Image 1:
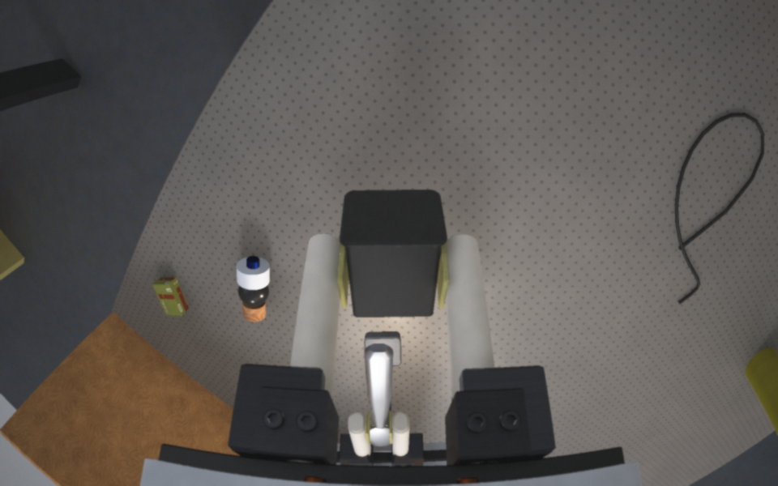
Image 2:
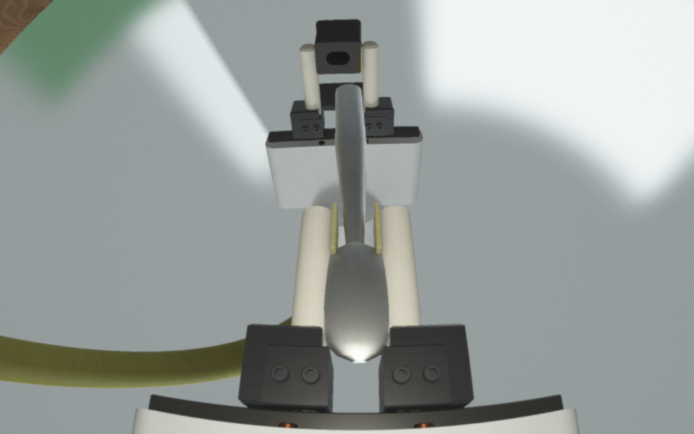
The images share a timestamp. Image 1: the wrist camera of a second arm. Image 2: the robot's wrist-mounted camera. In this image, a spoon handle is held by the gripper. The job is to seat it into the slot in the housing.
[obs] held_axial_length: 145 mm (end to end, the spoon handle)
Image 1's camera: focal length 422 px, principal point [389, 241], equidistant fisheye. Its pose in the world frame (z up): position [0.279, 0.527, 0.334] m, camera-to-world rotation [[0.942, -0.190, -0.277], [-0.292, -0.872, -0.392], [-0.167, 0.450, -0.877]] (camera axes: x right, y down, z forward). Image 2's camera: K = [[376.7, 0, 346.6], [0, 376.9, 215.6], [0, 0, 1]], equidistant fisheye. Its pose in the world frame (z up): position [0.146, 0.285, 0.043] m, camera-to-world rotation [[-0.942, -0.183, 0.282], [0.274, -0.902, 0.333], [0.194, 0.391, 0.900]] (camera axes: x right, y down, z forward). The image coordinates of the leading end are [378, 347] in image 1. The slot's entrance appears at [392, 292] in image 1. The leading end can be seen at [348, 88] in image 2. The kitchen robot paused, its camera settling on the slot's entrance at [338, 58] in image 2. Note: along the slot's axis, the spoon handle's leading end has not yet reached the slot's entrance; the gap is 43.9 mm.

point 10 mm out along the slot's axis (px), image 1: [392, 308]
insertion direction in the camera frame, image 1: [-0.01, -0.73, -0.69]
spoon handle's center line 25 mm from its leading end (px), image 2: [349, 113]
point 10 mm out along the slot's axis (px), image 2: [337, 65]
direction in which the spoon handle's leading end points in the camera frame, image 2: [-0.02, -0.76, 0.65]
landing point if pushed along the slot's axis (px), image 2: [347, 53]
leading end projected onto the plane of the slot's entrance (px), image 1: [375, 286]
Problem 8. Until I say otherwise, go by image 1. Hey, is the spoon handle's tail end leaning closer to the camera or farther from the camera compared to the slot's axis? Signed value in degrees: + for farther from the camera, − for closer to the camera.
1
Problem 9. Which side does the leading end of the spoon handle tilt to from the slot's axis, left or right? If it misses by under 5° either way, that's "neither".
neither
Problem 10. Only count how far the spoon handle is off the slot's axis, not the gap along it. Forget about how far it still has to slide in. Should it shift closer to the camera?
Yes
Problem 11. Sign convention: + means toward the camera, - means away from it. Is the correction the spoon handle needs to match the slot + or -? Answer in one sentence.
The correction is +.
